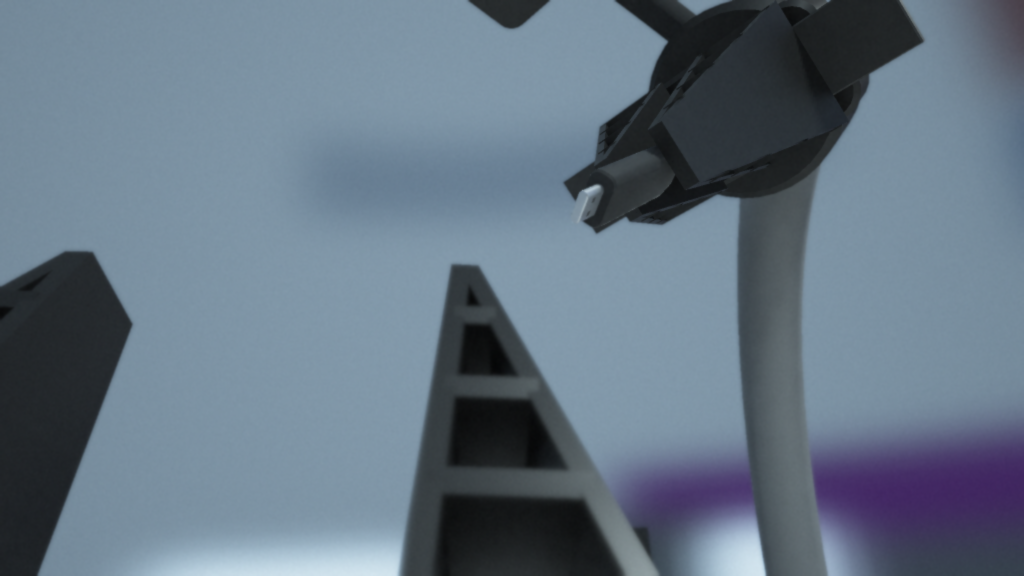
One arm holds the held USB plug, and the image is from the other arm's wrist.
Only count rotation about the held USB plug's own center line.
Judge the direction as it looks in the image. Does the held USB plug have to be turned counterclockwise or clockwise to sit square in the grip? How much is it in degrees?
31.7° clockwise
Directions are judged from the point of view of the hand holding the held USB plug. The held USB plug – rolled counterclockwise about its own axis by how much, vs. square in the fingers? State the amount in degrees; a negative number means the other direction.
-31.7
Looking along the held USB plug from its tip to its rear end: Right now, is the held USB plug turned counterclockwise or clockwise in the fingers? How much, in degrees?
31.7° counterclockwise
